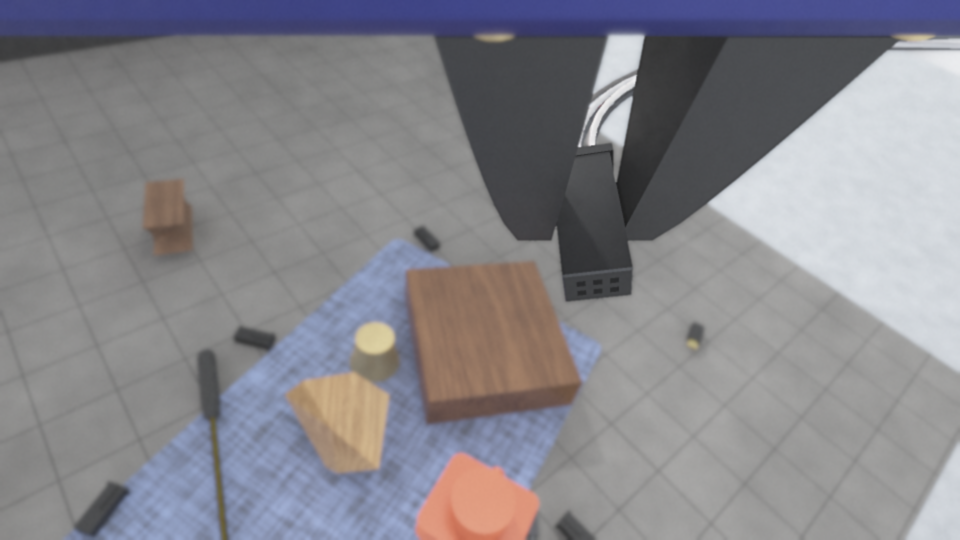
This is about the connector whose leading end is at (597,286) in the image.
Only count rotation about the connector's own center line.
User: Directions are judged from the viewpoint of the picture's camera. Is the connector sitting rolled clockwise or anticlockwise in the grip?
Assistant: anticlockwise

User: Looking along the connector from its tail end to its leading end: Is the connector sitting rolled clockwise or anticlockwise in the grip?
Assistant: clockwise

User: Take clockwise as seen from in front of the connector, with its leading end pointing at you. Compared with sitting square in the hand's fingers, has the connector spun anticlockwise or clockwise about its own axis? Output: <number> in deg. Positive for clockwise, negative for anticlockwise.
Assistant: -11

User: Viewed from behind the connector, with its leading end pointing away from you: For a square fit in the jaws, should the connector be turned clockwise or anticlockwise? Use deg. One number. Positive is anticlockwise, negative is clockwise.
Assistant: 11
